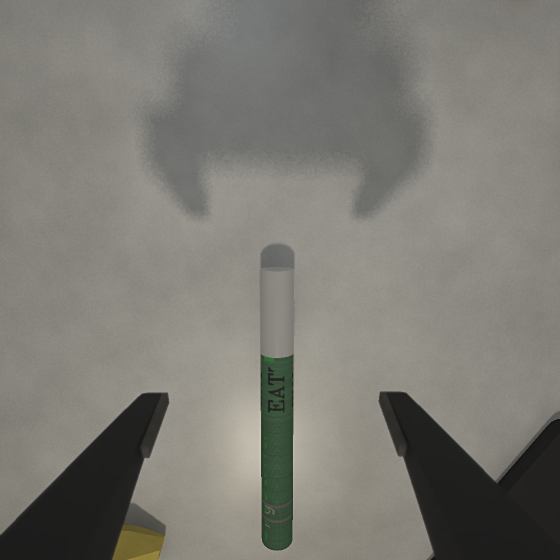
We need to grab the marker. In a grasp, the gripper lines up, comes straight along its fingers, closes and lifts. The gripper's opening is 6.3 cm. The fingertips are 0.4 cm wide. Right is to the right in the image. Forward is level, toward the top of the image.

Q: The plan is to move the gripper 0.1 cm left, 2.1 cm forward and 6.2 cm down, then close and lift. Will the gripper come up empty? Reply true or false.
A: true

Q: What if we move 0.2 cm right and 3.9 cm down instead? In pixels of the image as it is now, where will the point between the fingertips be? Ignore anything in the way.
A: (280, 352)

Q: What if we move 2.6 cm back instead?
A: (274, 476)
